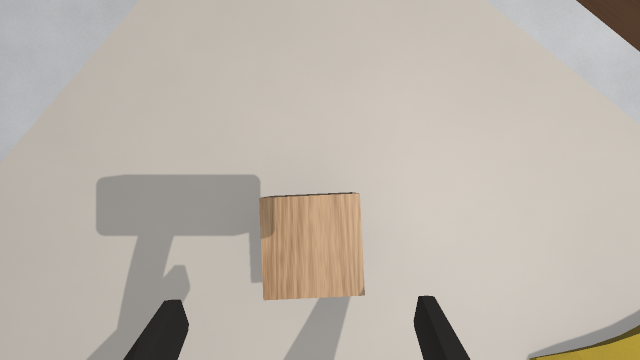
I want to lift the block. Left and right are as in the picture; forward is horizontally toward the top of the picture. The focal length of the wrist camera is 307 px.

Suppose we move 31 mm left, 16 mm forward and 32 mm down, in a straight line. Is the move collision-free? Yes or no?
No
